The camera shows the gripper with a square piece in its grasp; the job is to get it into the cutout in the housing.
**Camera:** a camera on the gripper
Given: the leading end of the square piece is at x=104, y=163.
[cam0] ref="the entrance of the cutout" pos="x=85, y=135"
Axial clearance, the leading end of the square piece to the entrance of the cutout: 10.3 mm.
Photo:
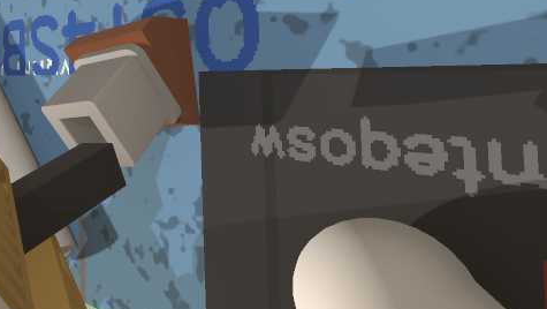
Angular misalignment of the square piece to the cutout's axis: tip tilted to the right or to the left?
Right
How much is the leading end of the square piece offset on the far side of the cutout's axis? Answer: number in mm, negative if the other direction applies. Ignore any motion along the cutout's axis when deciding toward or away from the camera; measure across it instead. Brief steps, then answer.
Tip at x=104, y=163, cutout at x=85, y=135
Gap along the axis ≈ 10.3 mm
Pushed straight in, it lands at x=126, y=134
Its miss has a component of 26.2 px nearer to the camera
Scale that way ≈ 2.1 px/mm
Offset = 26.2 / 2.1 = 12.5 mm
Answer: -12.5
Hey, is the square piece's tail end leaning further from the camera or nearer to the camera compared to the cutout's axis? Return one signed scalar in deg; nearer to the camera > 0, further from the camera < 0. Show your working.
If it were straight, the square piece would be seen about 60° from end-on
It's seen about 52° from end-on
Its tail end leans 60 - 52 = 8° nearer to the camera, so its tip points further from the camera
Answer: 8
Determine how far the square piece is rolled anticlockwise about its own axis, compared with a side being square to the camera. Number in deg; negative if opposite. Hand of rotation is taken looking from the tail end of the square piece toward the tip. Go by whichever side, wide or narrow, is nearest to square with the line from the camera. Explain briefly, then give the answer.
Across its tip, its midline runs from x=97, y=142 to x=111, y=183
Square to the camera, that would run from x=91, y=144 to x=116, y=182
So it's rolled about 22° clockwise
Answer: -22
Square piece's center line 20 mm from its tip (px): x=42, y=201
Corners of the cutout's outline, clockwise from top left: x=59, y=119, x=89, y=116, x=113, y=152, x=82, y=152
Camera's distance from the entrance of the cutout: 15.3 cm
